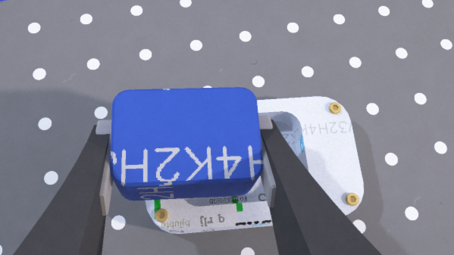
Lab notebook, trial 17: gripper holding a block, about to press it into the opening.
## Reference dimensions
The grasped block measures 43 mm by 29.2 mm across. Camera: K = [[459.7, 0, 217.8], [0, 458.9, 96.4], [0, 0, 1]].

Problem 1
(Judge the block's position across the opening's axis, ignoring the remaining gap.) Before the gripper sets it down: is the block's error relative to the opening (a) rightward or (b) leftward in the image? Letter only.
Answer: b
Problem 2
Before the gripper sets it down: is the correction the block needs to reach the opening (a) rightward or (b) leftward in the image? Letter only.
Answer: a
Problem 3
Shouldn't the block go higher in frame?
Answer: Yes
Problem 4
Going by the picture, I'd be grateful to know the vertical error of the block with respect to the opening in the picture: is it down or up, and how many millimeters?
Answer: Down, 2.9 mm
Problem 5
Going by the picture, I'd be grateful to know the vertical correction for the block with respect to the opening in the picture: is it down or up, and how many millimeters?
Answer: Up, 2.9 mm
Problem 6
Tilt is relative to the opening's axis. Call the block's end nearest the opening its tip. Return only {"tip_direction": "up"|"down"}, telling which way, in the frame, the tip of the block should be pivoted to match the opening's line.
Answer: {"tip_direction": "up"}
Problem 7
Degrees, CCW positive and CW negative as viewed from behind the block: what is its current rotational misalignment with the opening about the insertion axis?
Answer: -2°
